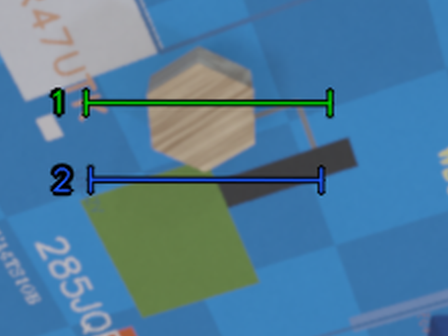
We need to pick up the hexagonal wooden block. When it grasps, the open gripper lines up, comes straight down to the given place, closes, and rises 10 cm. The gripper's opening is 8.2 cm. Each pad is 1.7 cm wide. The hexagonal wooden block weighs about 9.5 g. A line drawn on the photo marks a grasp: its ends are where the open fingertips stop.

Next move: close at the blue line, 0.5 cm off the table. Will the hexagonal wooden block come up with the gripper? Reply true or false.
false
